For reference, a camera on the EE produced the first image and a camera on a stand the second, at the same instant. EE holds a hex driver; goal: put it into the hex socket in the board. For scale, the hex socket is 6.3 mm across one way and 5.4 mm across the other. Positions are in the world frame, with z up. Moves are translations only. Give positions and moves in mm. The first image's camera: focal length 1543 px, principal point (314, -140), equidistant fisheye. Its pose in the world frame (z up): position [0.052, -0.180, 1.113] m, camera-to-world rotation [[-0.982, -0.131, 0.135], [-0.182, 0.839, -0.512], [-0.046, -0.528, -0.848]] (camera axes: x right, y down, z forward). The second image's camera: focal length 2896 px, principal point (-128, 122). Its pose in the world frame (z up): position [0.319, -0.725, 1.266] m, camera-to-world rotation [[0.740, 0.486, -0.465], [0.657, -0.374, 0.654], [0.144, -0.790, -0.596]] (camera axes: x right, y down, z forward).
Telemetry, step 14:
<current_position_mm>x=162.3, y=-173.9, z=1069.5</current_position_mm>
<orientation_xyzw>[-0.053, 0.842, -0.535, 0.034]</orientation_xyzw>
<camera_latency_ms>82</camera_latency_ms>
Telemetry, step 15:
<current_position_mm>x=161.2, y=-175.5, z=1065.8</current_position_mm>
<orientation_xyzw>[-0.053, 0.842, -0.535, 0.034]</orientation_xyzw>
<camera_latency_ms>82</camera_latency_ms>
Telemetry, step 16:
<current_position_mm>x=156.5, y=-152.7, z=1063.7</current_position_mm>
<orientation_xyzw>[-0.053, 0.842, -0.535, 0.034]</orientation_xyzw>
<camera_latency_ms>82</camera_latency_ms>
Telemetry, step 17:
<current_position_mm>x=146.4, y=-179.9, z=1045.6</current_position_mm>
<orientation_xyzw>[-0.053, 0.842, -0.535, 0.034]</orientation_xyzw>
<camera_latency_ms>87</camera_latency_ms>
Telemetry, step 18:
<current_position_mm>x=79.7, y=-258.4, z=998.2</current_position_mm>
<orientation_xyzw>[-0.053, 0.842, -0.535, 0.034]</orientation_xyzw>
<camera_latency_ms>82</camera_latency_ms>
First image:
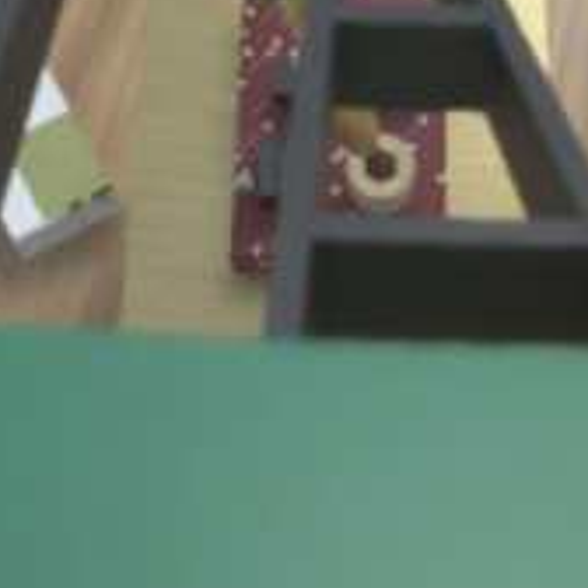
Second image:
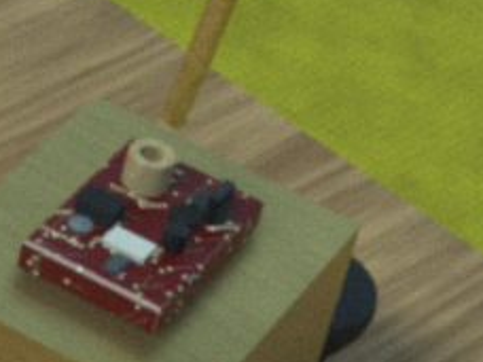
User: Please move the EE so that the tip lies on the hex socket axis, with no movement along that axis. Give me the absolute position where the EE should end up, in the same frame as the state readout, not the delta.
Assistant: x=77.1, y=-258.8, z=998.2
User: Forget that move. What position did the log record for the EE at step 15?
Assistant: x=161.2, y=-175.5, z=1065.8
